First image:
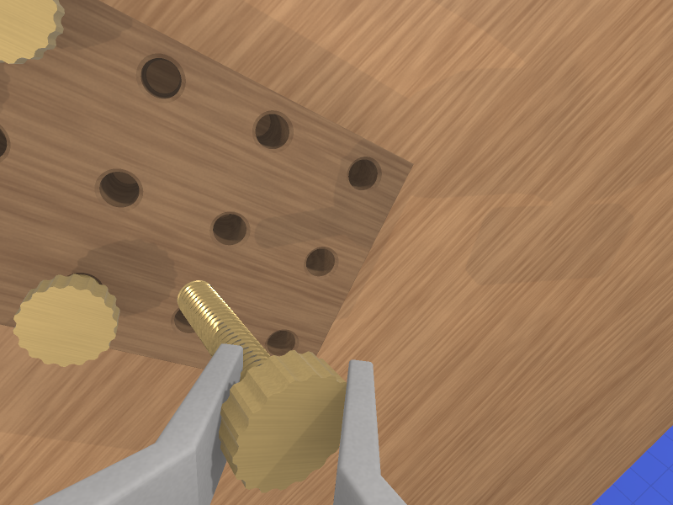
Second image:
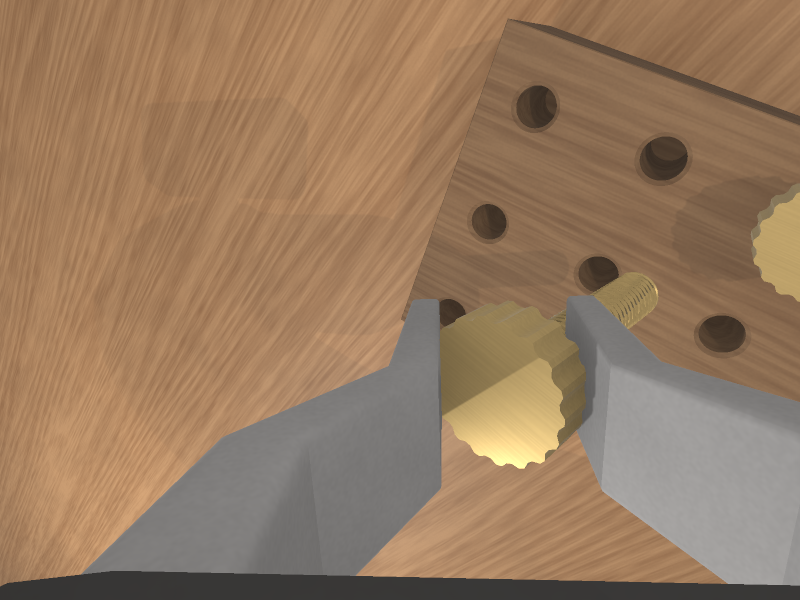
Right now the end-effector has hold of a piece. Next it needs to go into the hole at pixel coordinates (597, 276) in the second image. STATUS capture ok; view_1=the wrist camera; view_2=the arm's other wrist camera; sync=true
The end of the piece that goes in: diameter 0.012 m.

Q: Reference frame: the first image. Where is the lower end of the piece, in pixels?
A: [195, 296]

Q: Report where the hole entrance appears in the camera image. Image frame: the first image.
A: [230, 230]

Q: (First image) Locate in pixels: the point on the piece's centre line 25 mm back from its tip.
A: [225, 336]

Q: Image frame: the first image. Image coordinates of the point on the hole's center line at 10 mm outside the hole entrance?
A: [233, 239]

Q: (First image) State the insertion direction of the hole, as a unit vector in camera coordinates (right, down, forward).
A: [-0.31, -0.35, 0.88]

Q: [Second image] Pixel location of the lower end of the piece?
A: [635, 293]

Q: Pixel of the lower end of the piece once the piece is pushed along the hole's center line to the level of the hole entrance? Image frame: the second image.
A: [649, 252]

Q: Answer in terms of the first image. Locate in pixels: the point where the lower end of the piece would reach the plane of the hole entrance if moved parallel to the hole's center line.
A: [191, 255]

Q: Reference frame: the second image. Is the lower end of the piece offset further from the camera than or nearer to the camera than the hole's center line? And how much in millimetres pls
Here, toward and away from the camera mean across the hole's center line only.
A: nearer, 13.0 mm

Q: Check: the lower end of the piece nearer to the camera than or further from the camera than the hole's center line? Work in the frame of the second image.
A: nearer

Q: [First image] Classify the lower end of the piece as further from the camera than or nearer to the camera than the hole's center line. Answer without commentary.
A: further

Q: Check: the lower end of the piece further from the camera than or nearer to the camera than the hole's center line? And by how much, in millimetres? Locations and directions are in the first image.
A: further, 6.6 mm

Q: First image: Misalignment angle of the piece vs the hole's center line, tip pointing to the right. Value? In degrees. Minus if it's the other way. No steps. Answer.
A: -14.9
